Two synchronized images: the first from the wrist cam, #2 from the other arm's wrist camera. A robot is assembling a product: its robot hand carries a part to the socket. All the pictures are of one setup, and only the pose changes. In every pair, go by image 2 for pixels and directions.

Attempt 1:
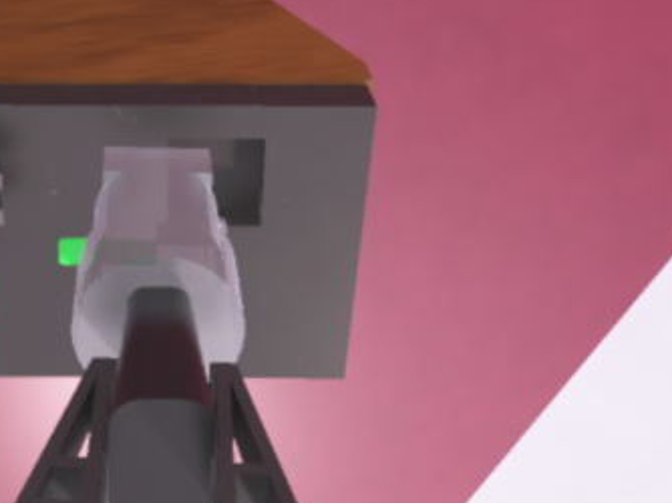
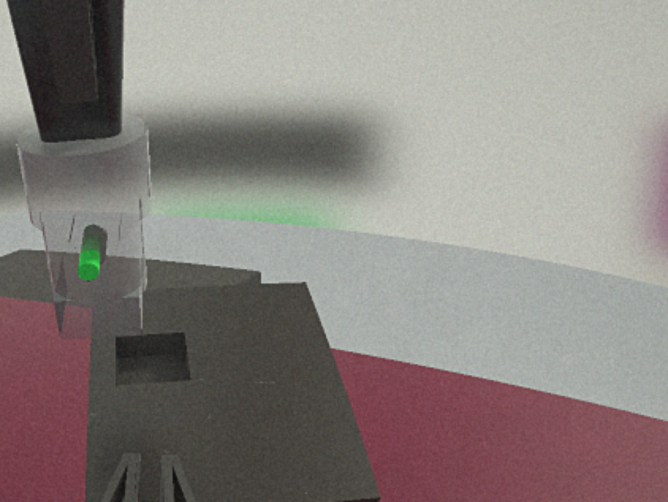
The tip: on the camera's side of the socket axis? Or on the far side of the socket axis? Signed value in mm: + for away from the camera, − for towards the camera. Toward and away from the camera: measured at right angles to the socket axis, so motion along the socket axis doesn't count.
-13.4

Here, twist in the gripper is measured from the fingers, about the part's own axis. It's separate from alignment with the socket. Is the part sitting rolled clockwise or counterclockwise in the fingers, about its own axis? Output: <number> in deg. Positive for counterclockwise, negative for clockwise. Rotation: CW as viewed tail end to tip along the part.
0

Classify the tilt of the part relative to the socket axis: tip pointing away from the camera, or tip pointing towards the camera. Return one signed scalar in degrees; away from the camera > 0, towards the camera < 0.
-1

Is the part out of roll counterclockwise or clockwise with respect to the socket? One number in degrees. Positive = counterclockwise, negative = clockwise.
-2

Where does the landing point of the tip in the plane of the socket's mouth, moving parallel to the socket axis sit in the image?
(113, 391)

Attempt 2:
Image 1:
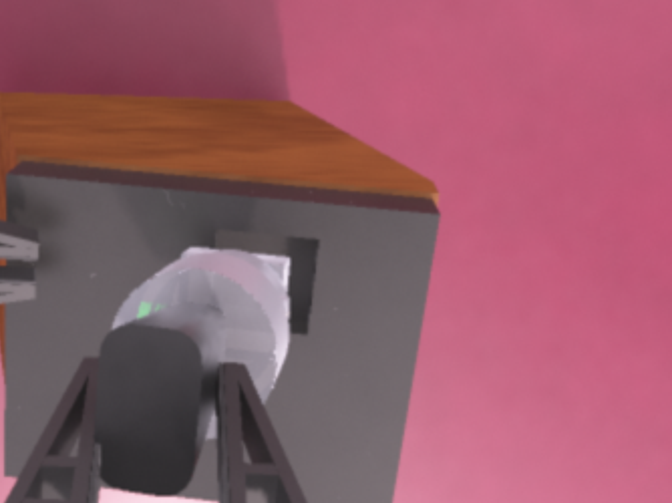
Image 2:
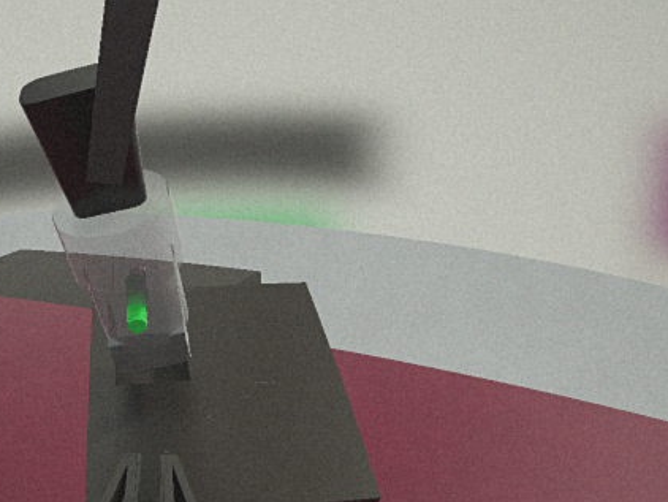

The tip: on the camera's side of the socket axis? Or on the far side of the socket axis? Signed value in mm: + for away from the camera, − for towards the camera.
-5.2

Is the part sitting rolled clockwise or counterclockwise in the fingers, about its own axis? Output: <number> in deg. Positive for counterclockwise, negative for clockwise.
-2

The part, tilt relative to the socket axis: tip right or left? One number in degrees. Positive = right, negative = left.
9

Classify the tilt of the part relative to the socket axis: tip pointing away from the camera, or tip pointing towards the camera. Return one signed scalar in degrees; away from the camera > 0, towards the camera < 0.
6

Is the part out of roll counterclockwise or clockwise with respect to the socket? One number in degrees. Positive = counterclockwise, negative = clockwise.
1

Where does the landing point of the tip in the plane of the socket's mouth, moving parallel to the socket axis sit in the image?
(154, 368)

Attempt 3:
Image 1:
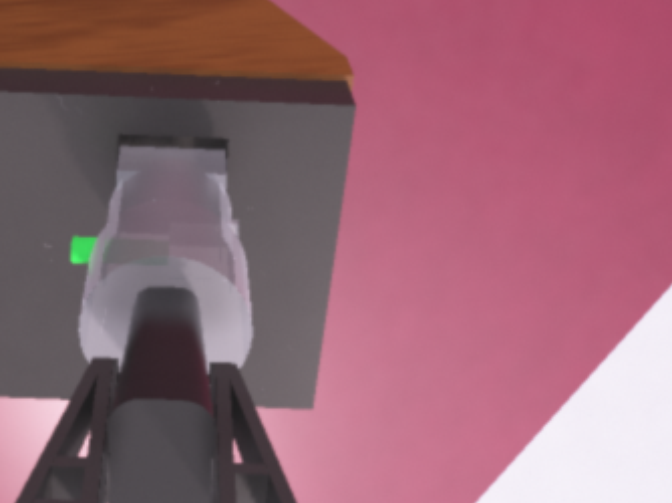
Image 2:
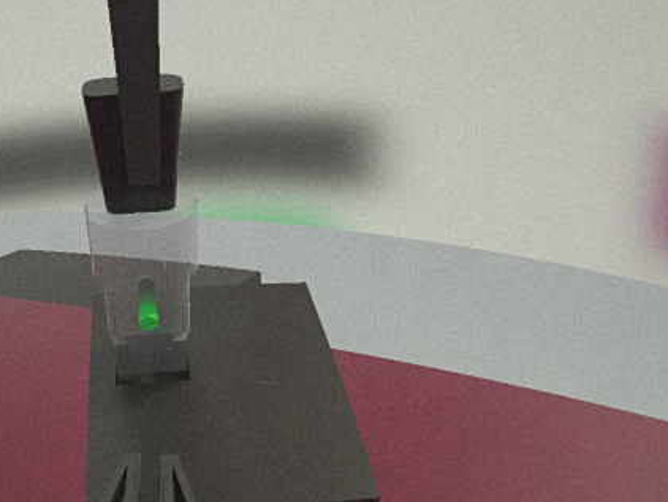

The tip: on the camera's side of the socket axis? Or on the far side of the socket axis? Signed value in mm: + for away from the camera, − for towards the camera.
0.0

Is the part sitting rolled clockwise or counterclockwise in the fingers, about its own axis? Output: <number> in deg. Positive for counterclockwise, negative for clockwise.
0

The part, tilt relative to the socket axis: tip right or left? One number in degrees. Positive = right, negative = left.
0

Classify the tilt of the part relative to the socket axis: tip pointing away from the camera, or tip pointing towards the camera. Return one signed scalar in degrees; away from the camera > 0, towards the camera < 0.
0

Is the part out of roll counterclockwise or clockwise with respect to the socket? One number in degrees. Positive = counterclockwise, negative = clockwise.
0

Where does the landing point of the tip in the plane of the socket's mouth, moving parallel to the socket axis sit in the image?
(151, 357)
